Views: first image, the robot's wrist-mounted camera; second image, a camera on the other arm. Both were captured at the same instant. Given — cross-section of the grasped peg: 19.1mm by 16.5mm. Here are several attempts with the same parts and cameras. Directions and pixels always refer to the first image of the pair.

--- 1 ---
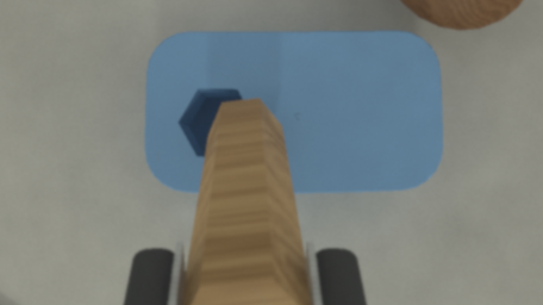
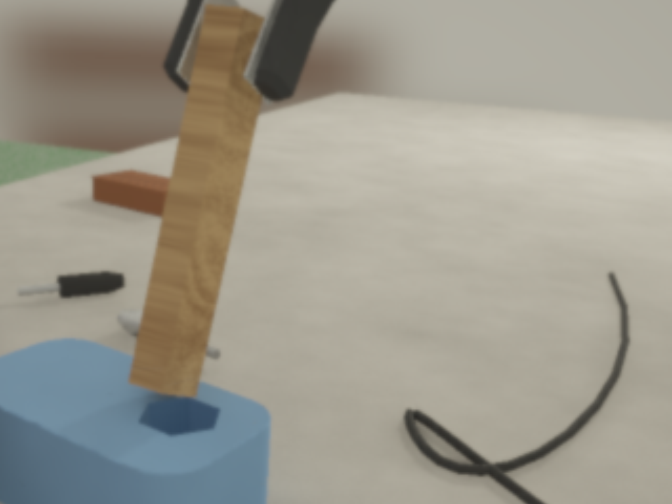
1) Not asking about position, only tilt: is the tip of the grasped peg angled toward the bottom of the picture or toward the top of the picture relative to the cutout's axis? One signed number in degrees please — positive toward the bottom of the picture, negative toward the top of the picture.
-21
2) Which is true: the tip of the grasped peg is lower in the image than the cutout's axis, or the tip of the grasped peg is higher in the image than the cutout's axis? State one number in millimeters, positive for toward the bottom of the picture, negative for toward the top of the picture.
2.2
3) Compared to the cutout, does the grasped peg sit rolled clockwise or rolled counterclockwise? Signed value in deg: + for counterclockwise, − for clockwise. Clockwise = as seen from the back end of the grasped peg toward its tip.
8
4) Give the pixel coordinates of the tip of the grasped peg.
(245, 130)
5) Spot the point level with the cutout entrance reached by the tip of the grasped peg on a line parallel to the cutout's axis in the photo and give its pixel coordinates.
(245, 131)
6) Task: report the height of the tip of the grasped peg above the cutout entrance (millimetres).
4.3

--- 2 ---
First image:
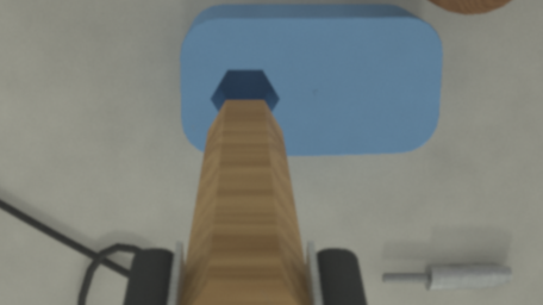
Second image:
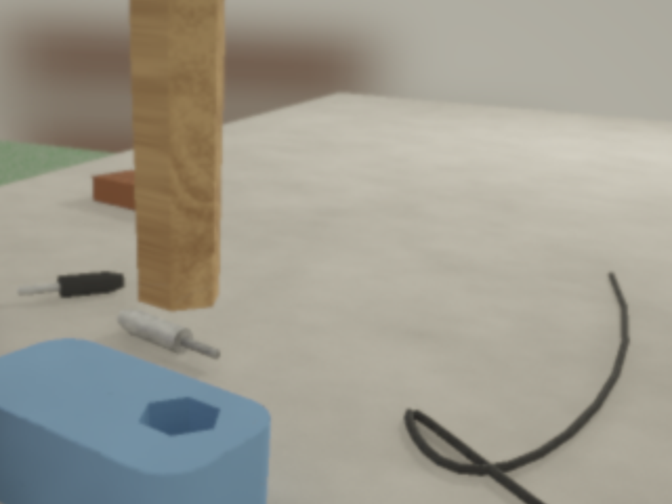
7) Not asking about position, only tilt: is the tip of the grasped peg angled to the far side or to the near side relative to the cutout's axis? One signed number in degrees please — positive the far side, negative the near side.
0
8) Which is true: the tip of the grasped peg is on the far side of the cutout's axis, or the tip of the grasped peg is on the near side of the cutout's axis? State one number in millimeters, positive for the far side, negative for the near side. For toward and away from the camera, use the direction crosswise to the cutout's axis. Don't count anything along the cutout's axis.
0.0
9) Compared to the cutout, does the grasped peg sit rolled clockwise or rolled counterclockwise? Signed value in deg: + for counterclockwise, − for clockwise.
0
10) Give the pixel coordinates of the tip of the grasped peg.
(245, 130)
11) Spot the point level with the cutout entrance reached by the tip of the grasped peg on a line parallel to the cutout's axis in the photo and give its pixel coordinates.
(245, 99)
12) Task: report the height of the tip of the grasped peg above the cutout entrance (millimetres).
29.8

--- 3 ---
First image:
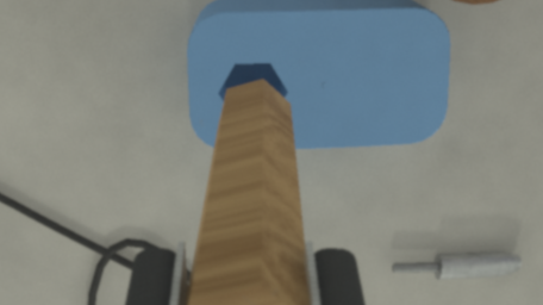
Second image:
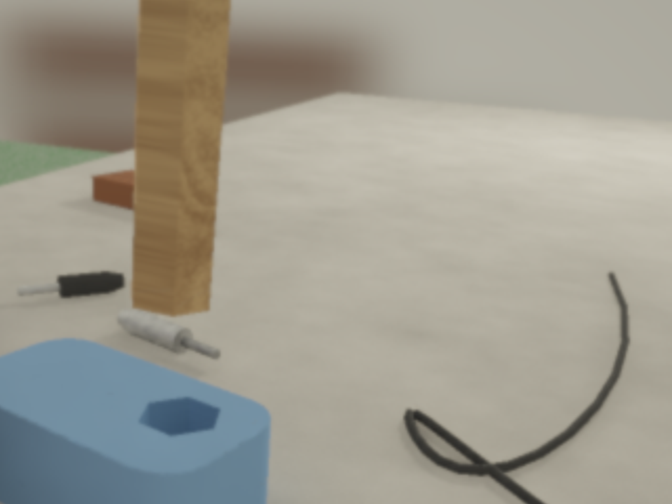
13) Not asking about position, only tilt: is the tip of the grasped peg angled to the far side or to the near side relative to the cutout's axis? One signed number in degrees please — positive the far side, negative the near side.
-3
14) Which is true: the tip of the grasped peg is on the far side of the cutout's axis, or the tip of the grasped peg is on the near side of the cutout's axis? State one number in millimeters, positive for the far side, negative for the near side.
-3.2
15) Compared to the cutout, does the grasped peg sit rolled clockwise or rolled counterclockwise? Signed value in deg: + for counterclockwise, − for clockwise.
16
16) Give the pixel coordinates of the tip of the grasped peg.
(254, 113)
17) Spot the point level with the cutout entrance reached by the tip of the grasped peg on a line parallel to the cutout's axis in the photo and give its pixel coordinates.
(253, 82)
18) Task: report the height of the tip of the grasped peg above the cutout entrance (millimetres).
29.5
